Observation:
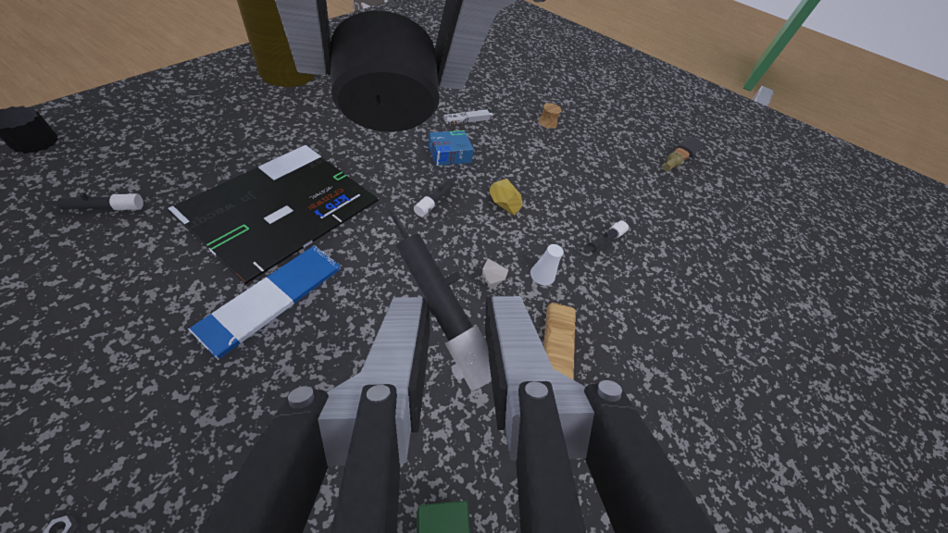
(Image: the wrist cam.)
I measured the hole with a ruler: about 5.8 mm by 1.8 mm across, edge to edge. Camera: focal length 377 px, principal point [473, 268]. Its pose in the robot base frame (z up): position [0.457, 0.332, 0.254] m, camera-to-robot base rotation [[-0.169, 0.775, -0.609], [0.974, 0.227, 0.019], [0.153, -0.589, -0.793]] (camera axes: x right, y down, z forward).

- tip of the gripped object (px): [391, 212]
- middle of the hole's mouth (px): [378, 100]
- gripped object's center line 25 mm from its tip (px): [429, 278]
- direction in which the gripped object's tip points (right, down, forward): [-0.50, -0.85, 0.13]
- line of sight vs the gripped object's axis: 69.3°
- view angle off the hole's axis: 53.9°
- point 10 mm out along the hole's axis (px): [379, 126]
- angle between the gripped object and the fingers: 61.2°
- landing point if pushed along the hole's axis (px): [385, 97]
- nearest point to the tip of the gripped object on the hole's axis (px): [383, 214]

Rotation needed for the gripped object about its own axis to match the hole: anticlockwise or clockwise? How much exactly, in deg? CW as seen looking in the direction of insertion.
12.0° clockwise

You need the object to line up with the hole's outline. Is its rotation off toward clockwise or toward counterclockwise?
It's off toward counterclockwise.

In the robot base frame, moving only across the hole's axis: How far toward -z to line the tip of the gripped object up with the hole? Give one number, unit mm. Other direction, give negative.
+1.6

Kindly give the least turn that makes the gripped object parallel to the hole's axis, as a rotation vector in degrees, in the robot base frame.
[-10, -1, -23]

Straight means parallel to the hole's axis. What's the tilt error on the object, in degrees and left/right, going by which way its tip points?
24.8° left

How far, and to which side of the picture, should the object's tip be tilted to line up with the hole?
24.8° to the right

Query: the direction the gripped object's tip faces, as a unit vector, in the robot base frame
[-0.66, -0.68, 0.32]
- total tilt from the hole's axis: 24.9°
